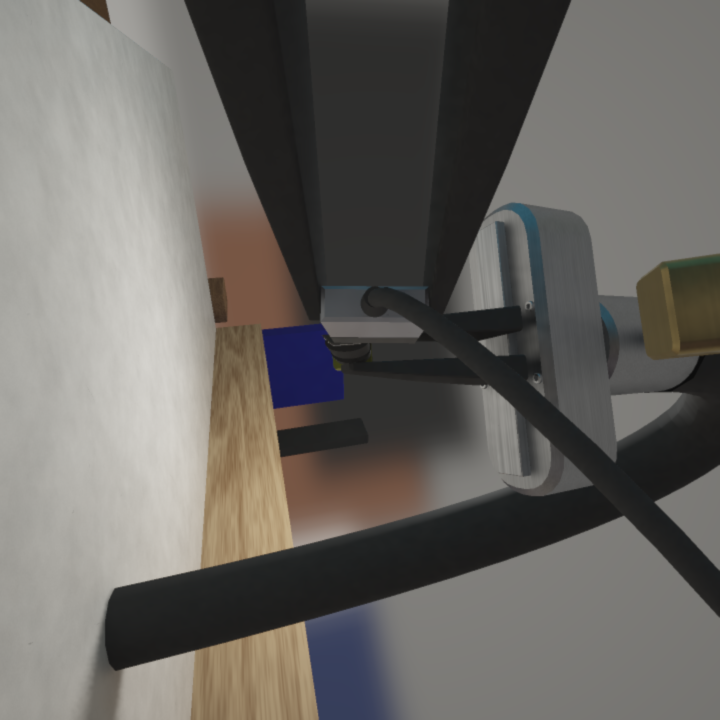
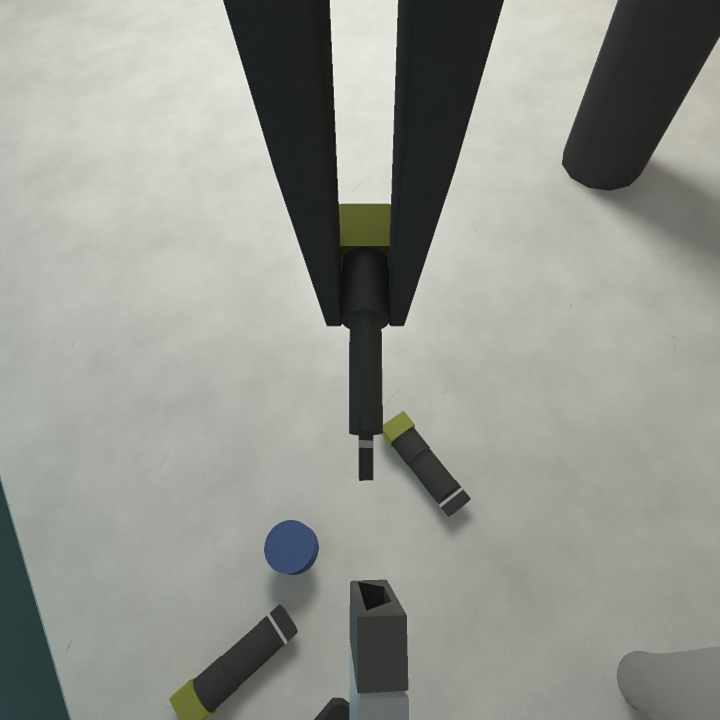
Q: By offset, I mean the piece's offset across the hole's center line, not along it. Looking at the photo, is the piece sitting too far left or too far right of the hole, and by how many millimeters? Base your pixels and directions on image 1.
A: Too far left, 10 mm
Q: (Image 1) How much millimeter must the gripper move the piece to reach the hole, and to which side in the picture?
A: 10 mm to the right
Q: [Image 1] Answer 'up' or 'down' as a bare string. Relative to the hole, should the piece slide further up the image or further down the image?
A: down
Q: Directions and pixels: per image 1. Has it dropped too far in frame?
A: No
